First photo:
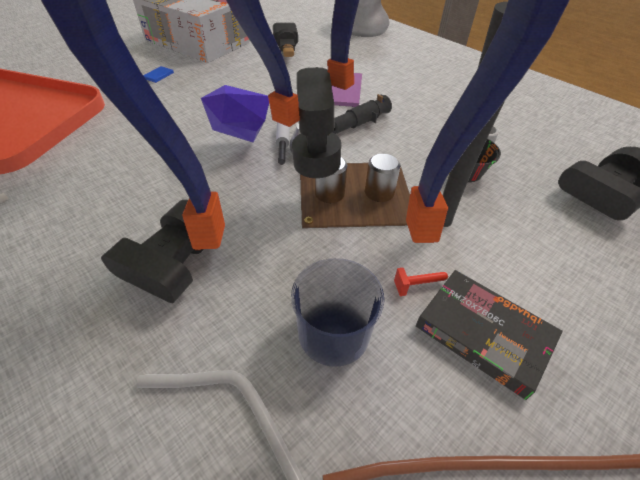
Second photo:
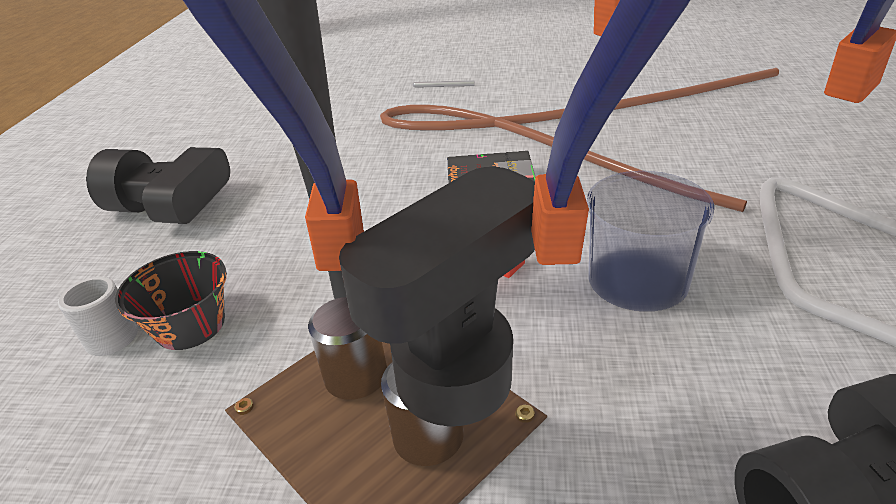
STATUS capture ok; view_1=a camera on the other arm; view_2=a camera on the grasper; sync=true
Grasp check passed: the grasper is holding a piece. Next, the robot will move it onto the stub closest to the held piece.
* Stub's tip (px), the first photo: [331, 162]
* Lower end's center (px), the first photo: [317, 163]
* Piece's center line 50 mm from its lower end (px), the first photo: [314, 100]
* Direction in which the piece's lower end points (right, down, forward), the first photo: [0.03, 0.67, 0.74]
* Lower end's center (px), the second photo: [453, 377]
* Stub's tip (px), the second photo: [418, 374]
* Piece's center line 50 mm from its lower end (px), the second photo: [446, 248]
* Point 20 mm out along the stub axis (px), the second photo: [411, 328]
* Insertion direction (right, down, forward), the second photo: [0.07, 0.80, 0.60]
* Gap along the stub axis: 2.9 mm
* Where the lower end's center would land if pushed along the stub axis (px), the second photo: [454, 384]
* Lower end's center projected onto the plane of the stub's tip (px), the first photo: [317, 166]
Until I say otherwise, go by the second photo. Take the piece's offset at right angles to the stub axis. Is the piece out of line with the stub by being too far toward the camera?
Yes
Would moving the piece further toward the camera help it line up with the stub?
No
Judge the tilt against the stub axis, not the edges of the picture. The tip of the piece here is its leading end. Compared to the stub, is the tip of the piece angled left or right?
Left.
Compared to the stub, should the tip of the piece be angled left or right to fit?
Right.
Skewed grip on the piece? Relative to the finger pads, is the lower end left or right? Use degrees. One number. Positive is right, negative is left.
1
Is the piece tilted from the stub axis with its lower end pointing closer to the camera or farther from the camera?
Farther
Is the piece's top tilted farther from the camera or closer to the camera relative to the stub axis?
Closer
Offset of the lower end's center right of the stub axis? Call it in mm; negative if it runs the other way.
10.4
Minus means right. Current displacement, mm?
-10.4 mm
